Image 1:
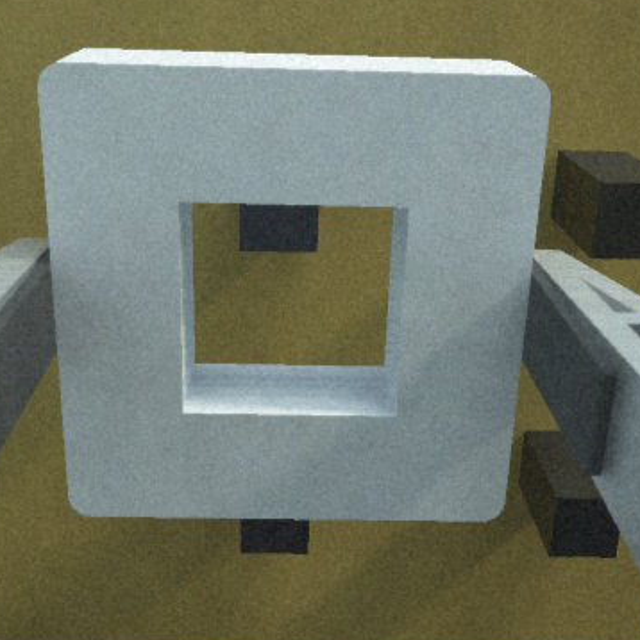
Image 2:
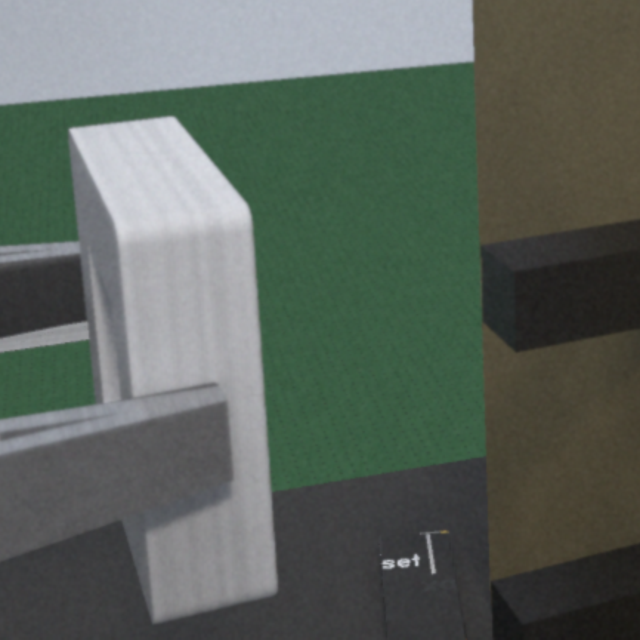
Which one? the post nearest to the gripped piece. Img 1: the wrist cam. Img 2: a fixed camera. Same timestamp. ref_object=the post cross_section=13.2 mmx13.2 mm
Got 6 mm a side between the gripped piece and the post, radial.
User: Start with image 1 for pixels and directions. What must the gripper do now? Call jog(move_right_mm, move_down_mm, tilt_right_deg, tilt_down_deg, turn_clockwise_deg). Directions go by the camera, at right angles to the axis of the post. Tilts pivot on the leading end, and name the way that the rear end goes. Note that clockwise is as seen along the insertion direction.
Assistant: jog(-2.1, 2.7, 0, 0, 0)
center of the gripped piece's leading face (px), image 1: (291, 273)
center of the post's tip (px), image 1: (279, 213)
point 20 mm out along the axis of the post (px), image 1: (278, 245)
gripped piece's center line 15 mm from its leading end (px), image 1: (292, 311)
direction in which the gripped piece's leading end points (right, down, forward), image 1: [-0.03, -0.40, 0.92]
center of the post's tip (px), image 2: (497, 297)
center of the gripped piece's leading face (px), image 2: (220, 335)
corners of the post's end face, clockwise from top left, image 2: (480, 245), (514, 271), (516, 353), (482, 322)
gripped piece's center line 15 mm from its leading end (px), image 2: (114, 353)
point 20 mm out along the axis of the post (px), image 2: (376, 319)
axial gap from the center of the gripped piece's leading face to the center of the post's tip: 44.1 mm
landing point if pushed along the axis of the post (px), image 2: (502, 285)
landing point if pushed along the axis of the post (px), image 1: (291, 197)
